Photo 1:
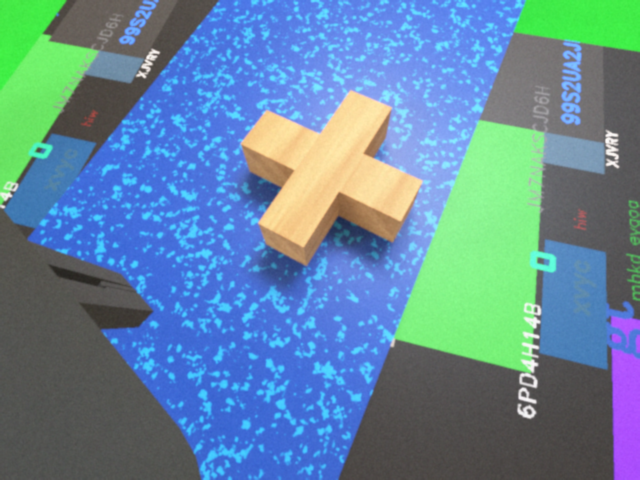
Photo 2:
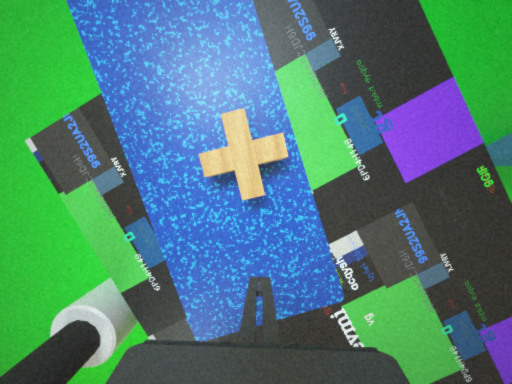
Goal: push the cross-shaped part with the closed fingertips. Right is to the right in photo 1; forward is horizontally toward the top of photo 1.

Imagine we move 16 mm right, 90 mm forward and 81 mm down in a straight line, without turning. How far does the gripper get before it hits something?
All the way
